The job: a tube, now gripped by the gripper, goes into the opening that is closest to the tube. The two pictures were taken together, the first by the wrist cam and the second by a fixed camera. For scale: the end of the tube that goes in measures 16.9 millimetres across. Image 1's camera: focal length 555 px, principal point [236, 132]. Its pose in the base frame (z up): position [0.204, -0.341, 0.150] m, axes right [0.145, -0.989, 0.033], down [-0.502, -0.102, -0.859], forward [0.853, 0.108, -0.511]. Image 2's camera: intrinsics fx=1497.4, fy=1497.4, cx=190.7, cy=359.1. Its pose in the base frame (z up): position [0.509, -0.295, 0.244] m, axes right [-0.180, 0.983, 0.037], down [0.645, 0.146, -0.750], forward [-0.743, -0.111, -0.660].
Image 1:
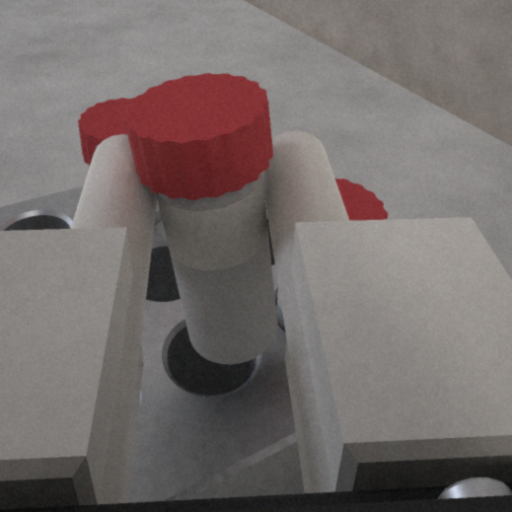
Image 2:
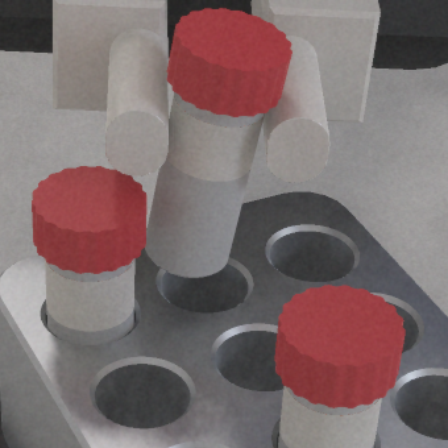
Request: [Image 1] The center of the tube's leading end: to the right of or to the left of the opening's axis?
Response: Right

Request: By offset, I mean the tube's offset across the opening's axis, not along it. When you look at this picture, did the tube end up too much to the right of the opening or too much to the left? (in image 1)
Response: right

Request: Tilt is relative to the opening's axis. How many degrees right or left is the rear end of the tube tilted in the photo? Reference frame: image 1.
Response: 8° left.

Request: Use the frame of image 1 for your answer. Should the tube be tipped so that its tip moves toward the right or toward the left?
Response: Its tip should move toward the left.

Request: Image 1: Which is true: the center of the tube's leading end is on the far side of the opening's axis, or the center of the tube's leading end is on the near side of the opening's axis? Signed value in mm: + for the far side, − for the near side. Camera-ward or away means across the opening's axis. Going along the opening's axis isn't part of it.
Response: -0.1

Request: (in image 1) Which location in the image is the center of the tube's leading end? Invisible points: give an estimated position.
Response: [233, 328]

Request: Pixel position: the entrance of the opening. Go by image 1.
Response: [212, 351]

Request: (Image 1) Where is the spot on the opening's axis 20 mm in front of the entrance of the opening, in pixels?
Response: [213, 277]

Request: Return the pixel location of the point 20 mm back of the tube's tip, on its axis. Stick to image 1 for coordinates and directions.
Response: [220, 250]

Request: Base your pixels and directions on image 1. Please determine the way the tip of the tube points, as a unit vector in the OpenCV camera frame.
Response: [0.11, 0.85, 0.51]

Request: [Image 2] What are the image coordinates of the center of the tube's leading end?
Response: [185, 253]

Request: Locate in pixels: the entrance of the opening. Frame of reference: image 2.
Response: [204, 281]

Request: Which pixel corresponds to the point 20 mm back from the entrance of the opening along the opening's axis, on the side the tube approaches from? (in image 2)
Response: [209, 200]

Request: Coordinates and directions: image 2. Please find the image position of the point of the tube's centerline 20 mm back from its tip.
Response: [204, 170]

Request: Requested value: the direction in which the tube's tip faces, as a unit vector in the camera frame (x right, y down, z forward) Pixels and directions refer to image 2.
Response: [-0.18, 0.73, 0.65]

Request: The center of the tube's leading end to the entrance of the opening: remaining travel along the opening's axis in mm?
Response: 6.8 mm

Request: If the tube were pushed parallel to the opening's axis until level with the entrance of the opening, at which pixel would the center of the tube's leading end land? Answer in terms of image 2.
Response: [184, 280]

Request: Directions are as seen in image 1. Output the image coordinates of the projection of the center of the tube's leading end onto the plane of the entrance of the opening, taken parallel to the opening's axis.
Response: [232, 352]
